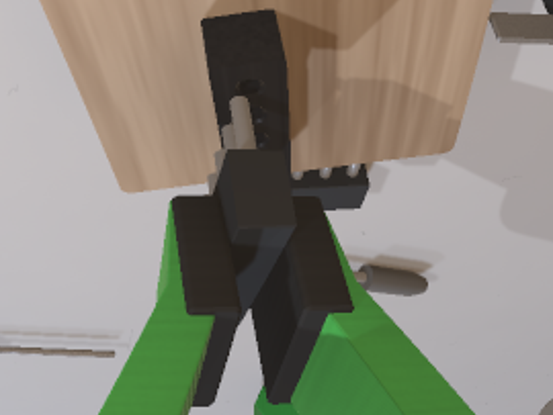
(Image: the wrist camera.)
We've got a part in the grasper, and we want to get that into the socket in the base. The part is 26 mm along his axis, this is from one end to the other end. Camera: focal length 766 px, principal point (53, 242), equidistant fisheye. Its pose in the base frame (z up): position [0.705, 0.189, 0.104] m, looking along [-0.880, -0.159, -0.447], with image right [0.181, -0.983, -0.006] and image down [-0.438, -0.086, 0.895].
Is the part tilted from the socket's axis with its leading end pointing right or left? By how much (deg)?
left, 0.8 degrees
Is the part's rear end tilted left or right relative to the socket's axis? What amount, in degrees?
right, 0.8 degrees
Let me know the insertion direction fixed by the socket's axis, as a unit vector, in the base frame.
[0.00, 0.00, -1.00]
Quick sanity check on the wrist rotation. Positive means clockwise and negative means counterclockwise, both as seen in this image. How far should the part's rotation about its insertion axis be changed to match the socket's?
-15.5°
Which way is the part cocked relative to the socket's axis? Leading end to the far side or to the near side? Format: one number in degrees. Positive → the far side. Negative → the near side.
0.0
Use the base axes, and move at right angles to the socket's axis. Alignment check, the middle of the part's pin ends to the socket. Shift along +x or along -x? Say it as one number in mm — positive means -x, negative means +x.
-3.2
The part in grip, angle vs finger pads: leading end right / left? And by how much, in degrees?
left, 0.8 degrees
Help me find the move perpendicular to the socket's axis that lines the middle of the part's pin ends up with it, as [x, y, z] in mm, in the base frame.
[3.2, -5.7, 0.0]
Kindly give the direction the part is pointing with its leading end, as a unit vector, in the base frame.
[-0.01, 0.01, -1.00]
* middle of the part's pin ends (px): (222, 154)
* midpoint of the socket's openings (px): (255, 140)
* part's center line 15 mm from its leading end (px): (232, 225)
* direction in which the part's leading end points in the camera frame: [-0.01, -0.89, 0.45]
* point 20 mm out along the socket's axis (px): (269, 237)
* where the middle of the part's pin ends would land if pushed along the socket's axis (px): (221, 146)
